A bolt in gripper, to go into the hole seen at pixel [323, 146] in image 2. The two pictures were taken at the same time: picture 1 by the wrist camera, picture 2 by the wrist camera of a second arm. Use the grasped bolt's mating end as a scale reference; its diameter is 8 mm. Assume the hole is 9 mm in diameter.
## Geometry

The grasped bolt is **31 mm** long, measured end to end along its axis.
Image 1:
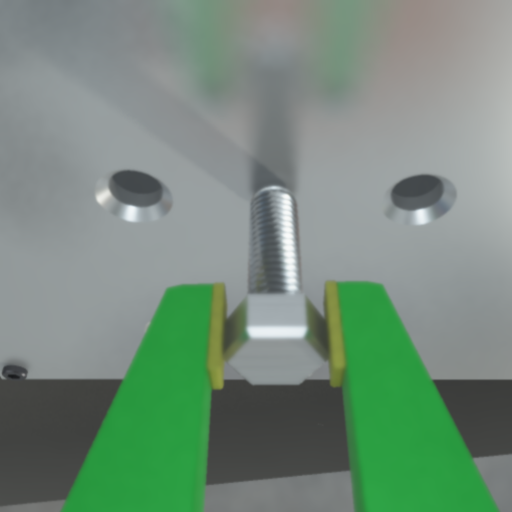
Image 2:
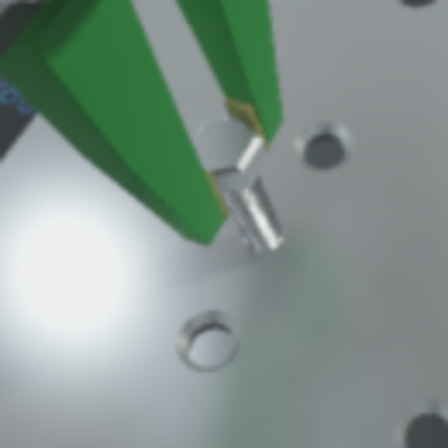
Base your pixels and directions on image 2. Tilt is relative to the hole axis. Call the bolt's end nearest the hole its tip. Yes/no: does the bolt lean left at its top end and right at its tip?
yes
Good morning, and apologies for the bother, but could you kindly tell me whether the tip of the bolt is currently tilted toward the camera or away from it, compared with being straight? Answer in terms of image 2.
Toward
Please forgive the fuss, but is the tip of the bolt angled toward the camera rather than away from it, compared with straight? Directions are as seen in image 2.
Yes
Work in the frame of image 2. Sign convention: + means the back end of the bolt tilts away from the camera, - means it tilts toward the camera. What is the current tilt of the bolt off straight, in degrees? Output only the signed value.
+5
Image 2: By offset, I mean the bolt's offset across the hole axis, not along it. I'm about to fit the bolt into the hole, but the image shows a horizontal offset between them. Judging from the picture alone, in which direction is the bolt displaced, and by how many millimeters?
Left, 15.5 mm.
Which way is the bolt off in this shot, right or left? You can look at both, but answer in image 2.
It's off to the left.
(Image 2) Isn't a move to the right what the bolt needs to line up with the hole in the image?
Yes
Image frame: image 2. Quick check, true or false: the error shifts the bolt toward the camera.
True
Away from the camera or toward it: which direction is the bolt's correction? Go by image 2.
Away from the camera.
